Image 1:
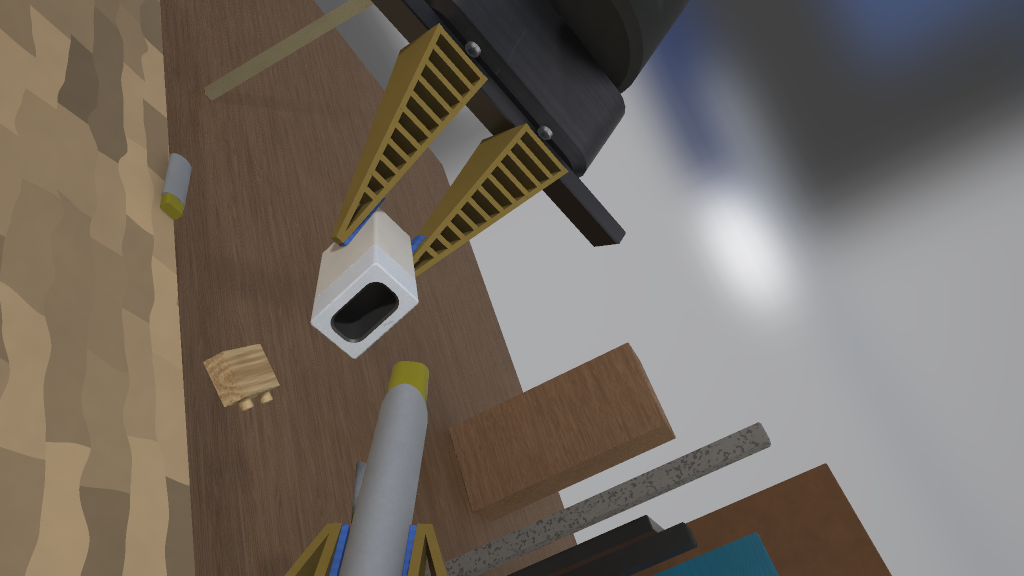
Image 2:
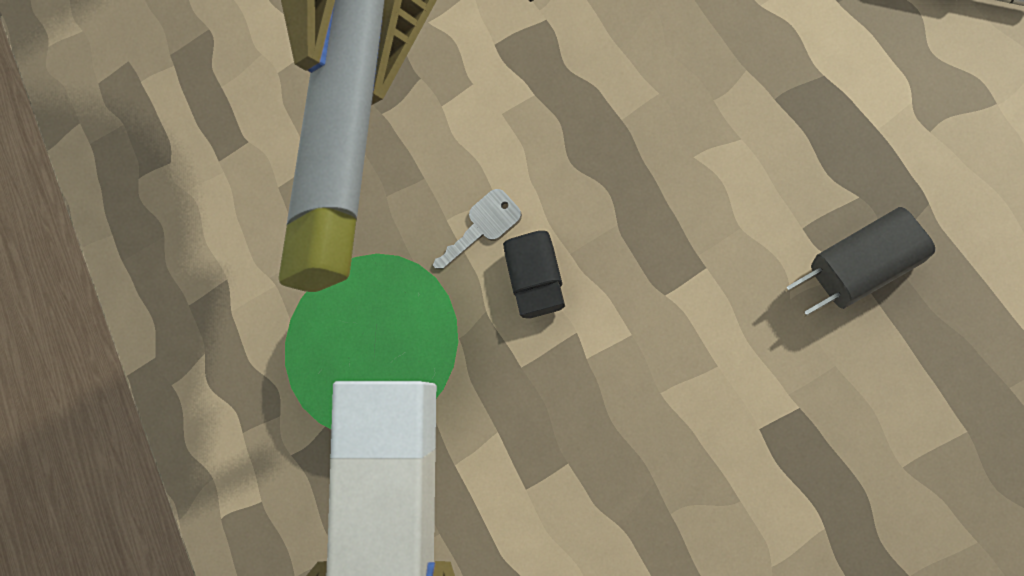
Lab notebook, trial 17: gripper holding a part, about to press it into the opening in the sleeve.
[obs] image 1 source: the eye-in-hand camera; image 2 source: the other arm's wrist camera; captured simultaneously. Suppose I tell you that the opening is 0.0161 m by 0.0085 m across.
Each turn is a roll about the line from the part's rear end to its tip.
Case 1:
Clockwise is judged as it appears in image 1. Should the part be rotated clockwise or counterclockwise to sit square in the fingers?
counterclockwise
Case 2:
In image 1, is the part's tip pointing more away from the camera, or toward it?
away
